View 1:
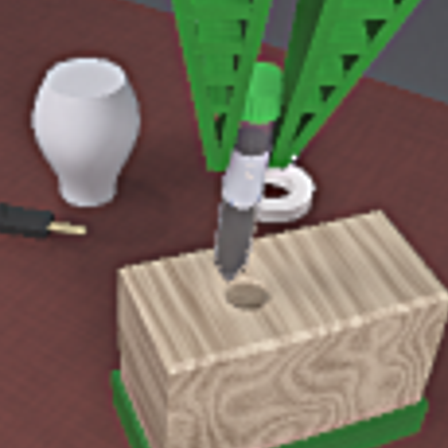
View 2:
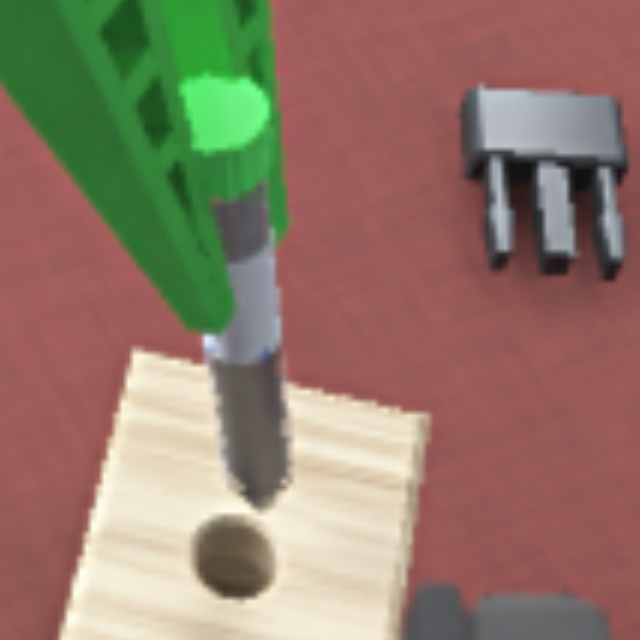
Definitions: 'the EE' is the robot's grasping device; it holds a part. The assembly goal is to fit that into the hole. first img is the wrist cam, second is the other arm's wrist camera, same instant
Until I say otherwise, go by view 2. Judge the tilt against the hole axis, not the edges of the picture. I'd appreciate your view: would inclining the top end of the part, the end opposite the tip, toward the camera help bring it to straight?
Yes
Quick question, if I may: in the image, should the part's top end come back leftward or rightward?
It should come back 12° rightward.
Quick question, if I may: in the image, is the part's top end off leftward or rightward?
It is off 12° leftward.
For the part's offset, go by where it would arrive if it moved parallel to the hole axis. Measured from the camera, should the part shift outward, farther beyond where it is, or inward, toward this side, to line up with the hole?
Inward
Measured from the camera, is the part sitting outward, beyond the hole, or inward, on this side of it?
Outward
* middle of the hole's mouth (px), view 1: [247, 293]
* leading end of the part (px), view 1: [227, 278]
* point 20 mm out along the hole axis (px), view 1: [253, 234]
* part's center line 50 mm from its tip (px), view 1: [249, 146]
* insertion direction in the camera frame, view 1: [-0.01, 0.84, 0.55]
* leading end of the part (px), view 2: [263, 505]
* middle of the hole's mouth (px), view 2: [236, 557]
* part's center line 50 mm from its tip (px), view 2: [230, 241]
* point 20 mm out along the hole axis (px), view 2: [257, 479]
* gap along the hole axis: 5 mm
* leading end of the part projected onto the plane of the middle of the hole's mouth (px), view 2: [257, 525]
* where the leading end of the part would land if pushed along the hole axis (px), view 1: [226, 293]
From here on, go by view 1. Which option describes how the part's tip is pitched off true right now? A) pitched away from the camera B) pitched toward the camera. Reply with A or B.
A
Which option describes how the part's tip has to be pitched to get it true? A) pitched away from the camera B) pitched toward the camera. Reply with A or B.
B
